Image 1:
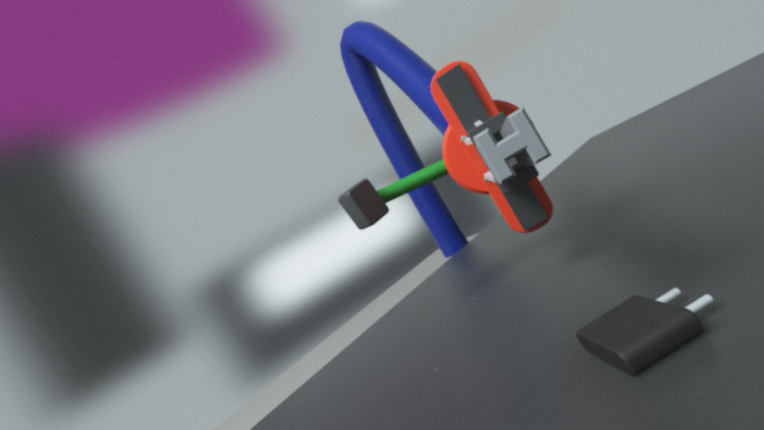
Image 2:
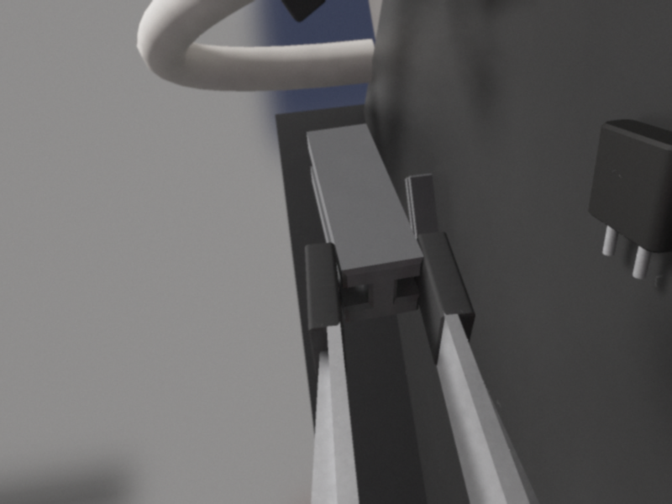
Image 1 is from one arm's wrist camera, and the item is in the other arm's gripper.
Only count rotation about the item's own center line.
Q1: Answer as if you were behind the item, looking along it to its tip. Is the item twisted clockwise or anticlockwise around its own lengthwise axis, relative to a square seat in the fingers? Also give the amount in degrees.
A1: 0°
